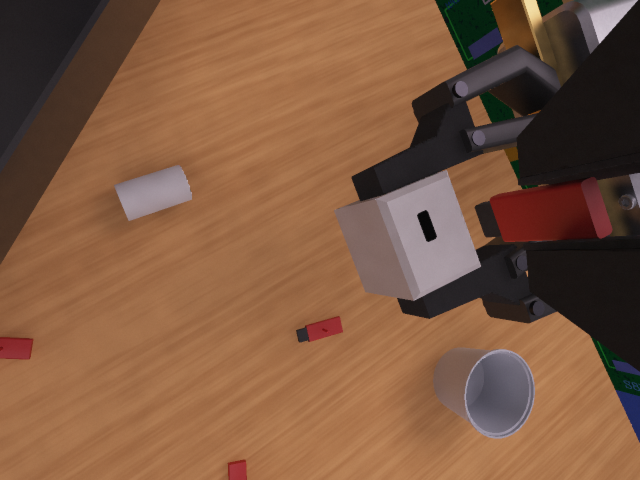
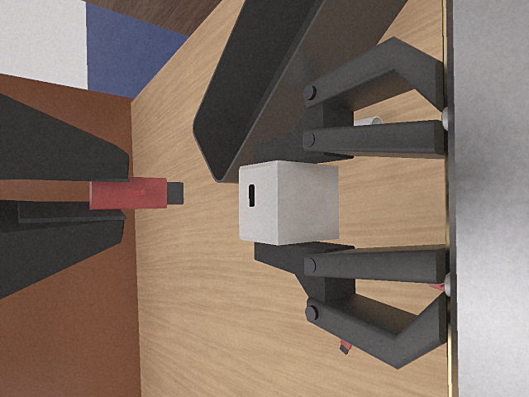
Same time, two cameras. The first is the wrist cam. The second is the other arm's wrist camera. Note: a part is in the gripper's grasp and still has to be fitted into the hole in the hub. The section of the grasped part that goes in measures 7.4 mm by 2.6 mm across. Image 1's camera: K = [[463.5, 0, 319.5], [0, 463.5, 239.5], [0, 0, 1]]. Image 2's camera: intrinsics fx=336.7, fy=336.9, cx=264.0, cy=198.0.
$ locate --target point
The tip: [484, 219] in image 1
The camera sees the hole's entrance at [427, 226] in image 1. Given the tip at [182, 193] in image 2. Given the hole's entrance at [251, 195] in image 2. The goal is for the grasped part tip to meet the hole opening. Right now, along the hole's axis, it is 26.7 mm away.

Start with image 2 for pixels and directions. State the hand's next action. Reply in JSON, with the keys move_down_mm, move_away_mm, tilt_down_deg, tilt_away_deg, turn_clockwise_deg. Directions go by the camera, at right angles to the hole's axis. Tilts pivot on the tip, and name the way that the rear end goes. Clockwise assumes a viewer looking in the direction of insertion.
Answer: {"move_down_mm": 0.5, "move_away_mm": -2.4, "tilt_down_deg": 0, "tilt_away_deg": 0, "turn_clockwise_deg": 0}
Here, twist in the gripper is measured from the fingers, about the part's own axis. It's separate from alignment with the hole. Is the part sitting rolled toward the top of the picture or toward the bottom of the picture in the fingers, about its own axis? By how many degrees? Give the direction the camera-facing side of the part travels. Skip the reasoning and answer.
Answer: 18° up
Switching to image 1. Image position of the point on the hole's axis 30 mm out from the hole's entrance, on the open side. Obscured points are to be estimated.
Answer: [503, 217]
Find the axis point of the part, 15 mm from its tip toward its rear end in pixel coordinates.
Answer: [537, 214]
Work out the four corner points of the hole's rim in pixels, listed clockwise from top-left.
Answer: [416, 214], [427, 209], [437, 237], [426, 242]
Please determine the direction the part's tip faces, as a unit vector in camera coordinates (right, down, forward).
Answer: [-0.32, 0.03, 0.95]
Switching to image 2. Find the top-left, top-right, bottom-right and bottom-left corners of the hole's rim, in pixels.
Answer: [248, 184], [254, 184], [254, 206], [249, 206]
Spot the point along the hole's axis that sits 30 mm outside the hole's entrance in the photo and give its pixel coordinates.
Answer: [175, 194]
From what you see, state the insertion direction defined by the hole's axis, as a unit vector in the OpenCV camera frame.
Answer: [0.80, 0.00, 0.60]
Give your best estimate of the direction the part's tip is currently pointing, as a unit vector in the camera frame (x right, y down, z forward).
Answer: [0.80, 0.00, 0.60]
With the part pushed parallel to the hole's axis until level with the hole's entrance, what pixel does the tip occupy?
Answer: [248, 194]
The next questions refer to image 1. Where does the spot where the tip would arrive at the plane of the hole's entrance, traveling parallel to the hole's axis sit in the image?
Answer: [419, 227]
